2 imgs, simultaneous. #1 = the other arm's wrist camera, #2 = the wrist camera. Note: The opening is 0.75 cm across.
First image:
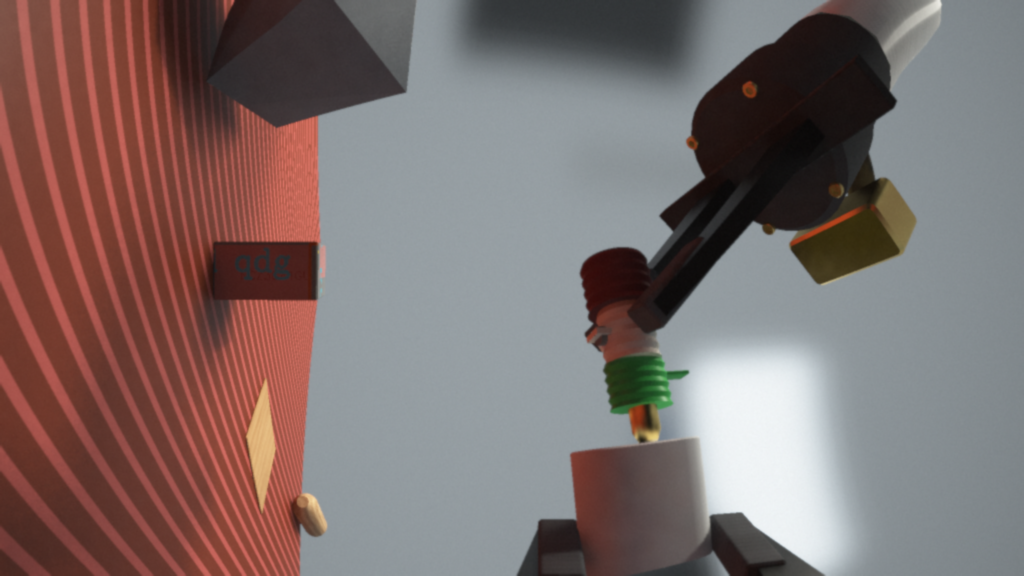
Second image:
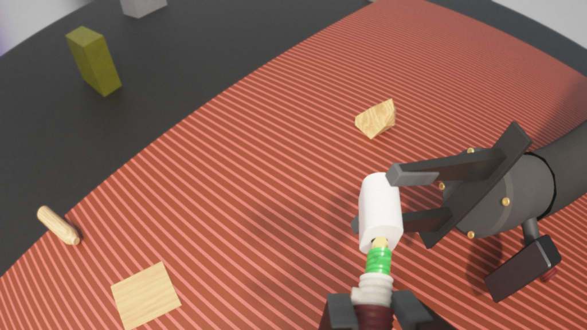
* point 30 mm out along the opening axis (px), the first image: (620, 317)
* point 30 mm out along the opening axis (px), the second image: (381, 306)
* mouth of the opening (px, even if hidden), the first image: (637, 444)
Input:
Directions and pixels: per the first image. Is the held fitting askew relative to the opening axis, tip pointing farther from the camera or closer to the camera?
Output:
closer
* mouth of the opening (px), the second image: (379, 240)
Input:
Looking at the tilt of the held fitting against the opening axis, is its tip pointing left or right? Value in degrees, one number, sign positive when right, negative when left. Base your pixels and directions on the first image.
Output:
+3
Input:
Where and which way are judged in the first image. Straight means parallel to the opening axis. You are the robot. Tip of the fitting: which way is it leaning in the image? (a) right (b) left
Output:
a
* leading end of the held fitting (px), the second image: (380, 238)
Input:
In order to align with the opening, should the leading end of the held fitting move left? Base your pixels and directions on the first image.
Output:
yes
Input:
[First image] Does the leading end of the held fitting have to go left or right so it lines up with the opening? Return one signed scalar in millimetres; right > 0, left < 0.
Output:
-3
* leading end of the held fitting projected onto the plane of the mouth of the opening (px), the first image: (648, 443)
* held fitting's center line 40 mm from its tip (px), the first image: (617, 284)
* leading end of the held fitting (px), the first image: (648, 441)
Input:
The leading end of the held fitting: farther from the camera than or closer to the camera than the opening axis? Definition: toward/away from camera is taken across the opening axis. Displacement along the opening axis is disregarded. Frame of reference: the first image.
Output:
farther
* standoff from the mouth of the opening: 0 mm
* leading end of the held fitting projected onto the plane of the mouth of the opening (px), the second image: (380, 237)
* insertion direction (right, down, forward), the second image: [0.10, -0.76, 0.64]
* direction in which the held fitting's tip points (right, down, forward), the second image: [0.23, -0.74, 0.63]
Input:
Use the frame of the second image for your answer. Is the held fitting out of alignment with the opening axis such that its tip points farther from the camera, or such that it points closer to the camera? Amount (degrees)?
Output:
farther, 2°
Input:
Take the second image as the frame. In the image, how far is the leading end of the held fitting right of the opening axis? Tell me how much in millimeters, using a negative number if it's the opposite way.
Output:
+1
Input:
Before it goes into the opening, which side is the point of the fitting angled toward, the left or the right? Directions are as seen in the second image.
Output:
It's angled toward the right.
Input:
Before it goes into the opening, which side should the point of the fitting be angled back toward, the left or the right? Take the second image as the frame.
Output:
It should be angled back toward the left.
